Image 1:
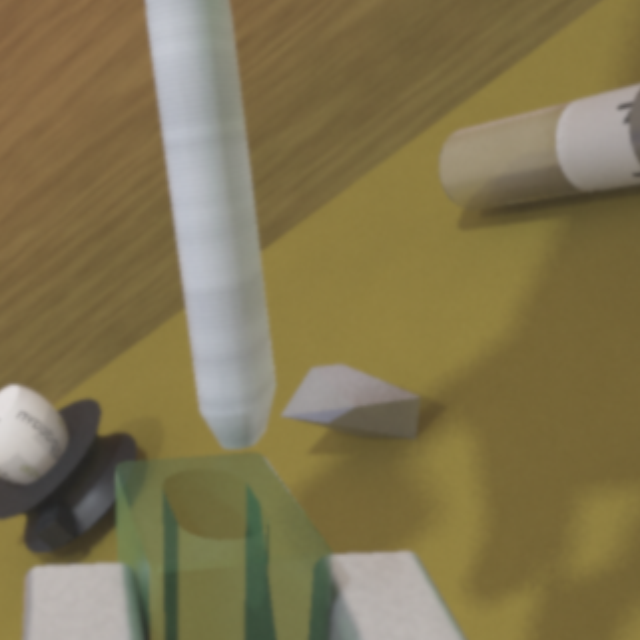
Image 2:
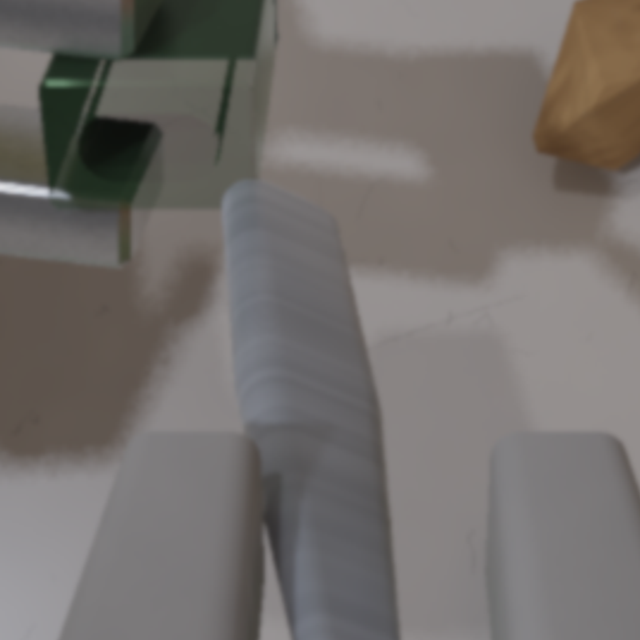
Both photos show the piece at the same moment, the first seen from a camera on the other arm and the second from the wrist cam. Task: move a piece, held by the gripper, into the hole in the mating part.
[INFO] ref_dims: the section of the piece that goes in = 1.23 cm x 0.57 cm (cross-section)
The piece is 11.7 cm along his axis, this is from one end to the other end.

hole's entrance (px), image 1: [213, 501]
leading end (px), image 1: [244, 437]
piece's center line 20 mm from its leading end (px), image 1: [218, 234]
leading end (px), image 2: [278, 203]
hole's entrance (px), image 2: [148, 148]
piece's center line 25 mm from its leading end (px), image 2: [295, 317]
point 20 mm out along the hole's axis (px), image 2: [121, 253]
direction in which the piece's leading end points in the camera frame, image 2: [-0.11, -0.38, 0.92]
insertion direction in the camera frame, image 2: [0.00, -0.48, 0.88]
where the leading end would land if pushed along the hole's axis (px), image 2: [278, 201]
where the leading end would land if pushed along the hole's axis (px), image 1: [243, 442]
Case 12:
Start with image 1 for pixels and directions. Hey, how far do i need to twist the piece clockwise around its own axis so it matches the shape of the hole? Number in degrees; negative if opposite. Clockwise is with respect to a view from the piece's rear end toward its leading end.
-29
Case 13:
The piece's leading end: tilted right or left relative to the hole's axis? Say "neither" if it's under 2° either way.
right
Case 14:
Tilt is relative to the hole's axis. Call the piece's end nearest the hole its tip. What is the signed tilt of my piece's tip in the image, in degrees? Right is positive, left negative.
8°
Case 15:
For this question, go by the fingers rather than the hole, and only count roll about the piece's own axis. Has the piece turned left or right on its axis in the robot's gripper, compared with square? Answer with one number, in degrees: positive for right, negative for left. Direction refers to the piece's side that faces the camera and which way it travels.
-28
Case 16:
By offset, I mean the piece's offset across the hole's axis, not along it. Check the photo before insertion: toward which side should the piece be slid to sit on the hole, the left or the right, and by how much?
The left, 2.7 mm
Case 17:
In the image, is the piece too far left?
No
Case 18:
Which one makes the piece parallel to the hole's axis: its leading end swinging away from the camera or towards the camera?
away
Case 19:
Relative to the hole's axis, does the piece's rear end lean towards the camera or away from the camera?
away
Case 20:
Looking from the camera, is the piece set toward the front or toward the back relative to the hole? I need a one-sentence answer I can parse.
It is set toward the back.
